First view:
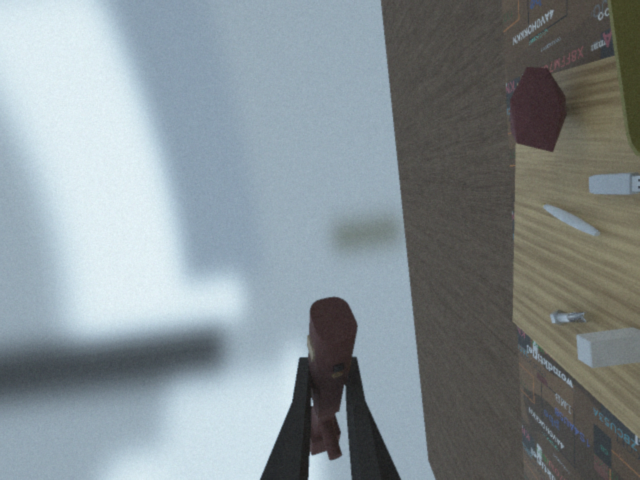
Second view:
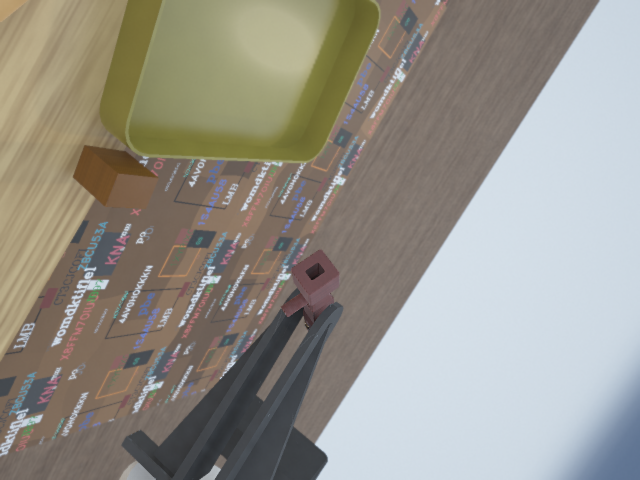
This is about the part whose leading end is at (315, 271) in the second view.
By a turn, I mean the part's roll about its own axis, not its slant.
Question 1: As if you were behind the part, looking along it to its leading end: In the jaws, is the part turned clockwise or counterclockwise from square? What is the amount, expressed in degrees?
counterclockwise, 17 degrees

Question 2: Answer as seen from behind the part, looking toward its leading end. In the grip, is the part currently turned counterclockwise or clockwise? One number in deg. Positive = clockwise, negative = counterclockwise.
-17

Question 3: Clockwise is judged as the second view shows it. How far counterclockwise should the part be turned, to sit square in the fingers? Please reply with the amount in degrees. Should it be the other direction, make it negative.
+17

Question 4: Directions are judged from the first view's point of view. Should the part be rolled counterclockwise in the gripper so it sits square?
no
